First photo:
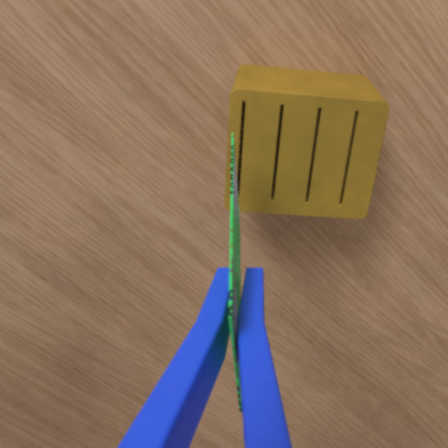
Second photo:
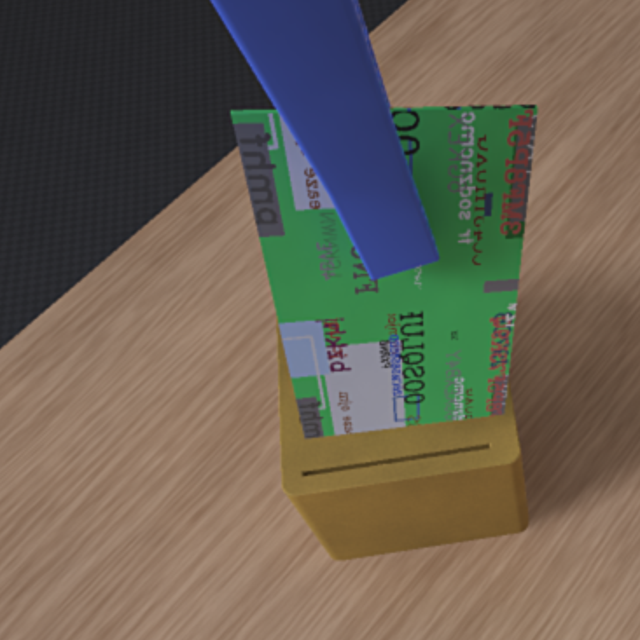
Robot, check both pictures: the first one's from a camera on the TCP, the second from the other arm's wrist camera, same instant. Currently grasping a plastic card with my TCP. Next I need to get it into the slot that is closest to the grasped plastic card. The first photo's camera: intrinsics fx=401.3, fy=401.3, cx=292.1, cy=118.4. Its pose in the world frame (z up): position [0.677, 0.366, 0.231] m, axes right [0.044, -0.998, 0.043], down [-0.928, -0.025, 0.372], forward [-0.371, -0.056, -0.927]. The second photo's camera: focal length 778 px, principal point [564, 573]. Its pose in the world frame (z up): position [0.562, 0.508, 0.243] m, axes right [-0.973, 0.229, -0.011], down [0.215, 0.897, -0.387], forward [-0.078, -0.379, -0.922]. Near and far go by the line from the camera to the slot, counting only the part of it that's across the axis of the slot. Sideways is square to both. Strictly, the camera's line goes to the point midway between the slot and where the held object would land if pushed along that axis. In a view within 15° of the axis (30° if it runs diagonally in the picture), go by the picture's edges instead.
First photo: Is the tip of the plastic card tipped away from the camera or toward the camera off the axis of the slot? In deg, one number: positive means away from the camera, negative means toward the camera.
-9
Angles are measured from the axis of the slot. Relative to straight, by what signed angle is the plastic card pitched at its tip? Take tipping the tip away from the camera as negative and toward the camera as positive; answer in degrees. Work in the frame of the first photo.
+9°
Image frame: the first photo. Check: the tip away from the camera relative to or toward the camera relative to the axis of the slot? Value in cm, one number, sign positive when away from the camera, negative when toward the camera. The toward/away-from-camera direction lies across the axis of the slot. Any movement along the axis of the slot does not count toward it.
+0.63
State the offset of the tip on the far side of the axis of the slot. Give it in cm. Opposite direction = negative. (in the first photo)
+0.63
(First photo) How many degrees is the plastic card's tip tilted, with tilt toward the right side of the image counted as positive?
-6°
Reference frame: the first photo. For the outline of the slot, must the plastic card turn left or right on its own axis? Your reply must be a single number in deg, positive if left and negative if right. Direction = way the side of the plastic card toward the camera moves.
-6
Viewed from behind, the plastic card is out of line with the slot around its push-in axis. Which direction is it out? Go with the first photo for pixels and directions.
Counterclockwise
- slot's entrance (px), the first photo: [240, 152]
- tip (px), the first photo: [236, 179]
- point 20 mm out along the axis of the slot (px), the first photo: [237, 171]
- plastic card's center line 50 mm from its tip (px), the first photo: [236, 268]
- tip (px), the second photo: [407, 425]
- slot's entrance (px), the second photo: [397, 459]
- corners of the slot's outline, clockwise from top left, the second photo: [306, 470], [486, 443], [487, 447], [306, 475]
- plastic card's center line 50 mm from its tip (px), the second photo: [399, 274]
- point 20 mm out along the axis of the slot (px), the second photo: [381, 420]
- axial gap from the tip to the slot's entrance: 1.66 cm
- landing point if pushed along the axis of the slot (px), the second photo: [418, 457]
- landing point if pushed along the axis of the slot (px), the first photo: [239, 163]
